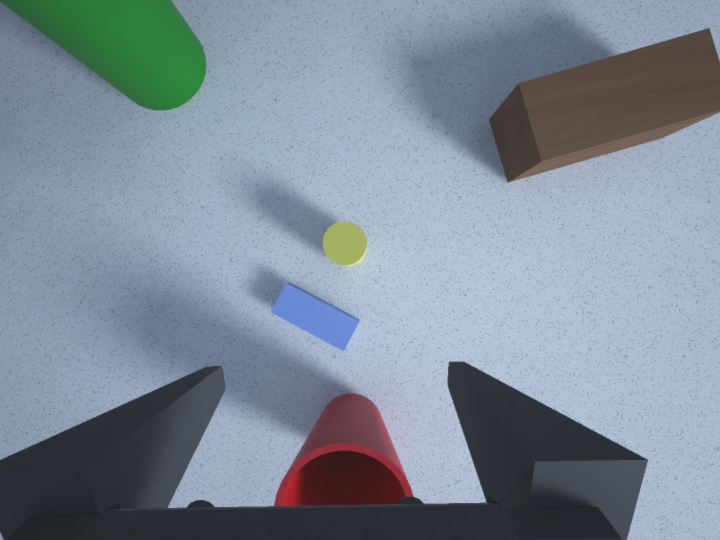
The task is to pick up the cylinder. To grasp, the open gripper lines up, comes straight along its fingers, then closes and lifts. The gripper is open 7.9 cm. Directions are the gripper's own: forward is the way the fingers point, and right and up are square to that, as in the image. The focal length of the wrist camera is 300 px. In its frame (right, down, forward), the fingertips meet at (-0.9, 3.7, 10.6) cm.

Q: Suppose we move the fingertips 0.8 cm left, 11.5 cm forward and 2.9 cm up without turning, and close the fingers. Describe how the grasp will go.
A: It's held firmly, and lifts cleanly.

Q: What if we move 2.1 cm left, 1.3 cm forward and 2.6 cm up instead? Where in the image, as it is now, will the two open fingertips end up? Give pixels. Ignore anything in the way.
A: (174, 297) and (386, 292)

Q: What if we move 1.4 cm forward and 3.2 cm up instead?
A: (229, 280) and (441, 275)
